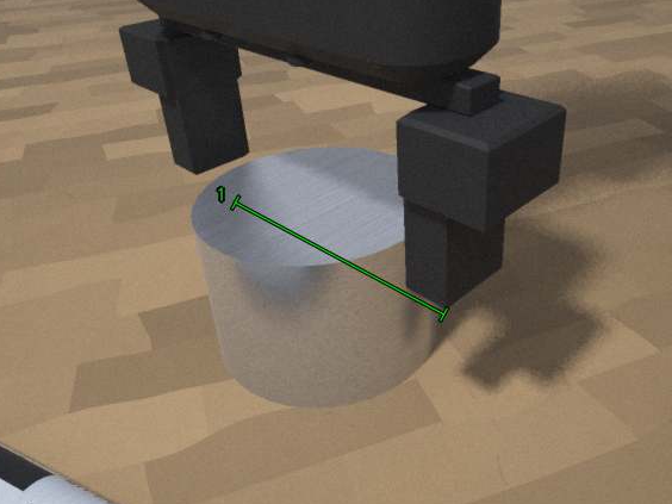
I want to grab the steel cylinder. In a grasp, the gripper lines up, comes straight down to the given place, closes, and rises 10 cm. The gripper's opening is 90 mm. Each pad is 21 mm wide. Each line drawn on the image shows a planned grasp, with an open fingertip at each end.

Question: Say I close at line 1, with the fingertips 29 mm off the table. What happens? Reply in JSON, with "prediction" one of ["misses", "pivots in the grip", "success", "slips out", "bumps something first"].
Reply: {"prediction": "success"}
